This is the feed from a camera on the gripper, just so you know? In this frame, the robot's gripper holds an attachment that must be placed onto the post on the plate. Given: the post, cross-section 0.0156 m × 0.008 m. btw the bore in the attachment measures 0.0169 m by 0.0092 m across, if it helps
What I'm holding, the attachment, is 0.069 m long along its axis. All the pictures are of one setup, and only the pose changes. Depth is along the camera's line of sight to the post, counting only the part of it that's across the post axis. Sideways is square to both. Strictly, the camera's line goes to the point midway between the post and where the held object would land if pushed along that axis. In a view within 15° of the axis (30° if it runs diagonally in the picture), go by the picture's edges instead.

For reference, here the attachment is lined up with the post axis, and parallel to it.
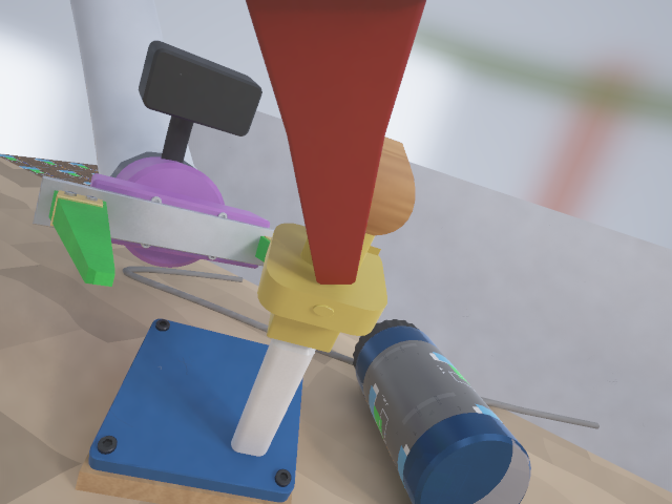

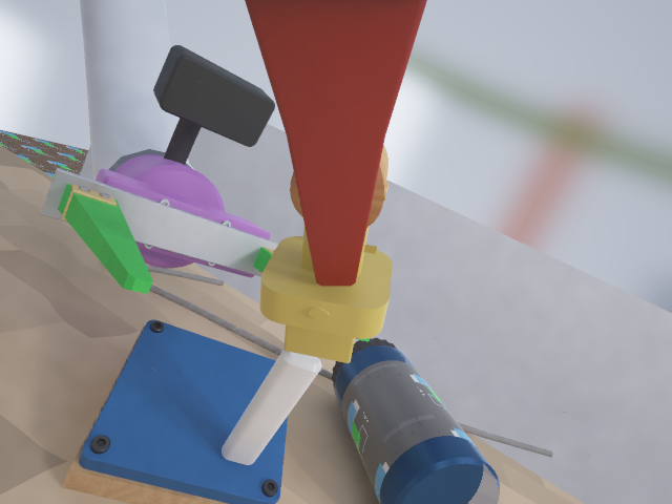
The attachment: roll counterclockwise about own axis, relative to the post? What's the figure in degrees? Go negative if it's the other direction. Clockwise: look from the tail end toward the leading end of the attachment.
-10
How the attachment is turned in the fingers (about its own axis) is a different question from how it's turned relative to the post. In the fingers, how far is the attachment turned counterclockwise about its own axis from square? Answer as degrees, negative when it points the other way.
-9

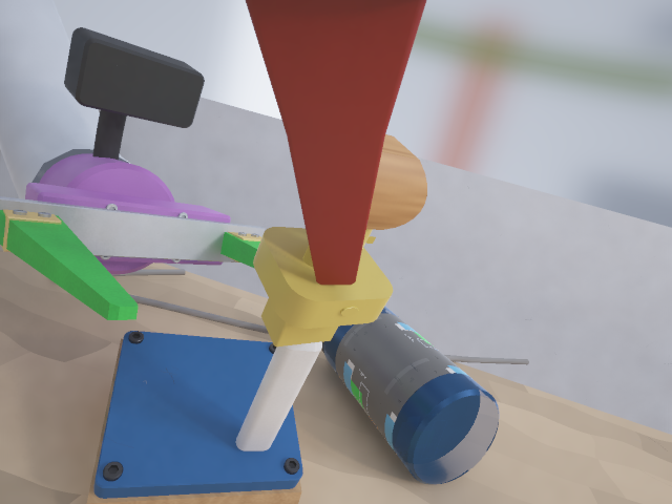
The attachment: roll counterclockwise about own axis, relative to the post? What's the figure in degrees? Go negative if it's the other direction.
14
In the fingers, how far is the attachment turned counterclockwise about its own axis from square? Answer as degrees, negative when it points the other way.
28
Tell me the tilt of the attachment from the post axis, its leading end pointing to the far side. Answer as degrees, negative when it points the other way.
-1
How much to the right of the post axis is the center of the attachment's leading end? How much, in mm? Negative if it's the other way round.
-3.8

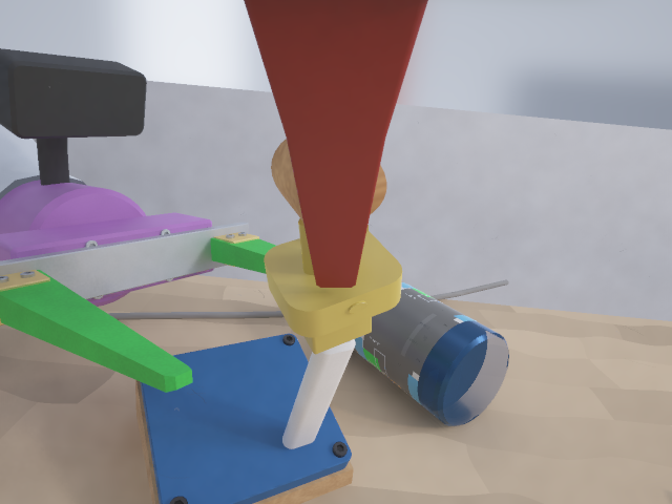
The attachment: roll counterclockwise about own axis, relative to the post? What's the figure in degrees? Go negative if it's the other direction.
0
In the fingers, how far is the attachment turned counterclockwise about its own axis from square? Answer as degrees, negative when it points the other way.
26
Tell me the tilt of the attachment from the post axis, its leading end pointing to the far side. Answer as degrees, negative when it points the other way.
5
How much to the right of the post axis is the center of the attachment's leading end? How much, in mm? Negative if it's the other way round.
-1.9

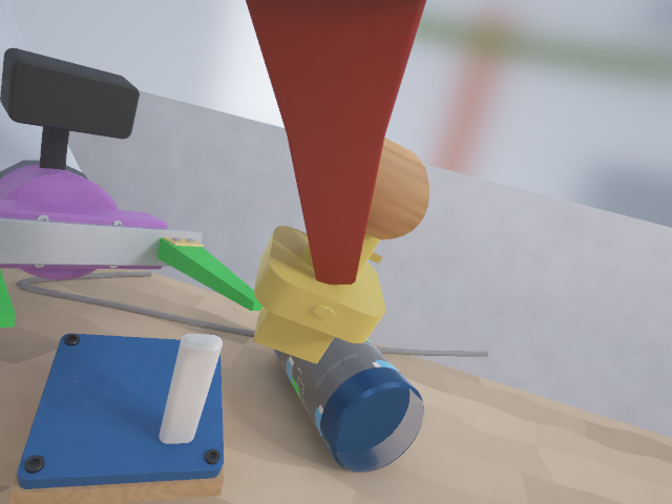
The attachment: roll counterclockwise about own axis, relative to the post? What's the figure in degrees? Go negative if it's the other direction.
-14
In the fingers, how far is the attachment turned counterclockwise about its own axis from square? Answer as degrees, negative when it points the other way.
0
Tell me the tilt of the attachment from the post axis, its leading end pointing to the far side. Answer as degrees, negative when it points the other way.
-7
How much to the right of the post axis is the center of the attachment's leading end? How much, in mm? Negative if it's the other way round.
27.6

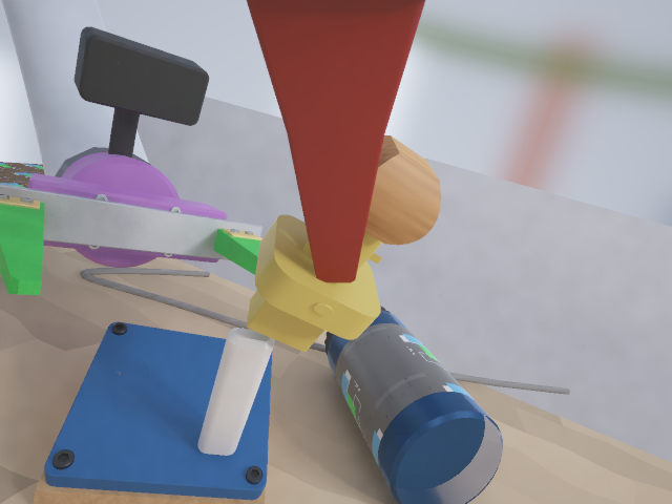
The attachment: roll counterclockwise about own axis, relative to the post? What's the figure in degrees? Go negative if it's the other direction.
-2
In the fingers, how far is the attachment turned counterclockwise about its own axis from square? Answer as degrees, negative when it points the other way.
3
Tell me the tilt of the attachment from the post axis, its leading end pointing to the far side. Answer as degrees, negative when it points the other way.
-5
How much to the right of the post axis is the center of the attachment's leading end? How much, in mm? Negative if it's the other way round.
6.6

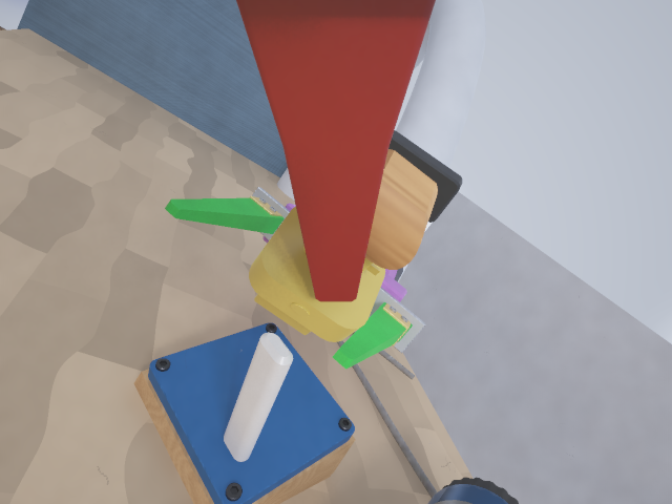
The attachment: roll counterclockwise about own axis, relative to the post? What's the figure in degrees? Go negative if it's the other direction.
35
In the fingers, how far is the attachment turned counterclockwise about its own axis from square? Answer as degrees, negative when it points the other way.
-13
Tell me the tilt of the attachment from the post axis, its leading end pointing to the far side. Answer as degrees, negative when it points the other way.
16
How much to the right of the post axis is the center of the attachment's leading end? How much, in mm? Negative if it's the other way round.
-2.1

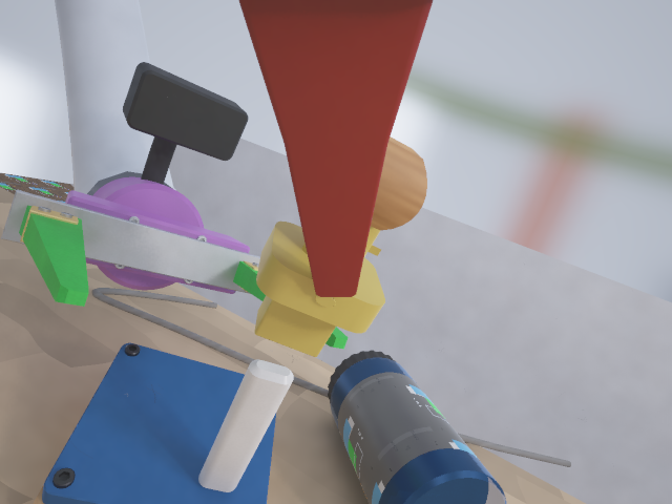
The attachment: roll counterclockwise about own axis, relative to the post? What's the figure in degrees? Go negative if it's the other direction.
0
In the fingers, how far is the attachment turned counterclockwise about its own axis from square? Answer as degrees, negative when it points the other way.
-1
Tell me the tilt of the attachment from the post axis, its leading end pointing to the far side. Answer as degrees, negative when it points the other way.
-7
